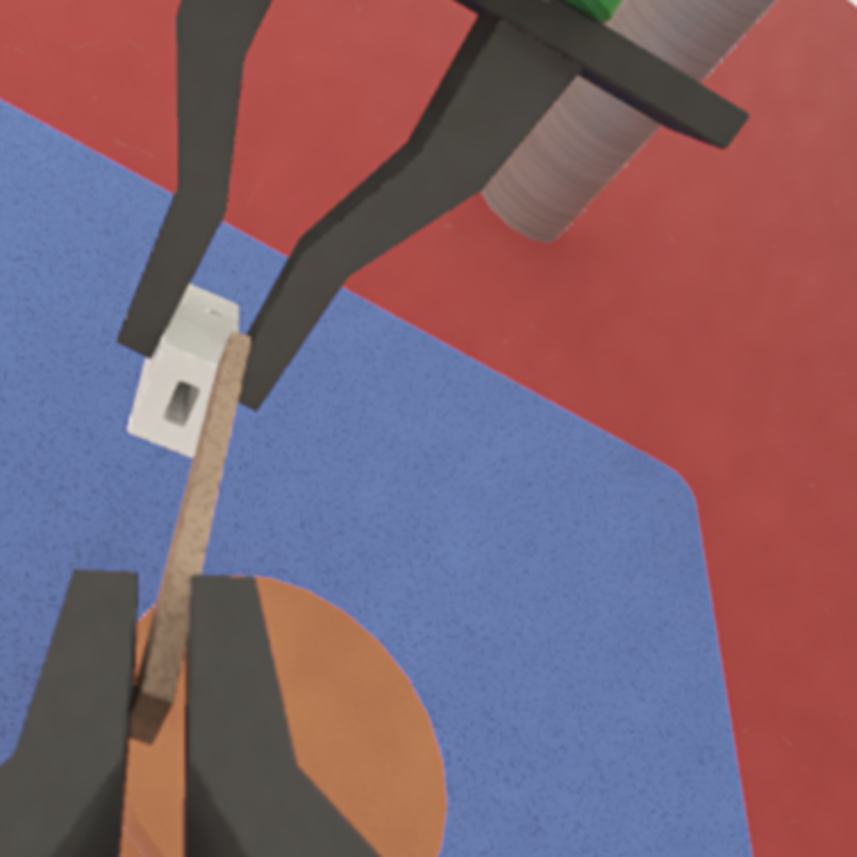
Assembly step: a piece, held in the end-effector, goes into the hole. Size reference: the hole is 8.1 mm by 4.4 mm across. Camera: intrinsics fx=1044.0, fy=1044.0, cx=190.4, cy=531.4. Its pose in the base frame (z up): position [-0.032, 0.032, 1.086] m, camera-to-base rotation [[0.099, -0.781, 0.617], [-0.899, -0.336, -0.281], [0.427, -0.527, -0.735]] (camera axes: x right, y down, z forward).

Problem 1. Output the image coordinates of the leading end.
(233, 352)

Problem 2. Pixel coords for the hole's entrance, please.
(181, 404)

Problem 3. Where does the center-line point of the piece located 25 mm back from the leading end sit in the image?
(214, 435)

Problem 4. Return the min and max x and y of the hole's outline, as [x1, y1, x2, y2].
[161, 378, 202, 428]

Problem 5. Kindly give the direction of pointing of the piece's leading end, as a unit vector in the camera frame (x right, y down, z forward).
[0.14, -0.60, 0.79]

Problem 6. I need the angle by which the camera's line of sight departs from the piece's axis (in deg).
28

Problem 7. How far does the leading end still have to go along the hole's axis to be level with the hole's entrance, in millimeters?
9.7 mm

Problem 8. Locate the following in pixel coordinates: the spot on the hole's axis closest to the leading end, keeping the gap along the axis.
(178, 425)

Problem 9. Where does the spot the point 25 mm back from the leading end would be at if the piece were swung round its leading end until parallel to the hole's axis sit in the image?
(231, 410)

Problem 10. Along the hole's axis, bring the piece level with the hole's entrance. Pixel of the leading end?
(234, 333)

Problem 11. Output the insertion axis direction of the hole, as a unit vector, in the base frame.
[0.92, -0.13, -0.38]

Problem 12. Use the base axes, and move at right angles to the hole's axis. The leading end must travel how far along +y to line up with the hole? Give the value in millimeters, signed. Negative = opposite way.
2.5

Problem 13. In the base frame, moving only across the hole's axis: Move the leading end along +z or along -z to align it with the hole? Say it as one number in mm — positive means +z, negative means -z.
-14.2

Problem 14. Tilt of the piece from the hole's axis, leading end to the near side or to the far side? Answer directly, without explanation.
Near side

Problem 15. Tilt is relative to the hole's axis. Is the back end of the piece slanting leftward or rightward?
It slants leftward.

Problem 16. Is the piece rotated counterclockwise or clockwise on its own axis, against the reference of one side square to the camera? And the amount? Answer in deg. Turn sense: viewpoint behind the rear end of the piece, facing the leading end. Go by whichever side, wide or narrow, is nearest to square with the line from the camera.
9° clockwise

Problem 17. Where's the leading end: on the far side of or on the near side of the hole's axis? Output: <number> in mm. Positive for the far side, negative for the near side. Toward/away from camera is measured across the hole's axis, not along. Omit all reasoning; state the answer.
-13.3

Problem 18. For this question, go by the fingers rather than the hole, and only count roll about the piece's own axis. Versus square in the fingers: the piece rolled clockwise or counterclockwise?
Clockwise

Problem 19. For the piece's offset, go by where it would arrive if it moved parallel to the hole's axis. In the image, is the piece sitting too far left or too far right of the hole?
Right
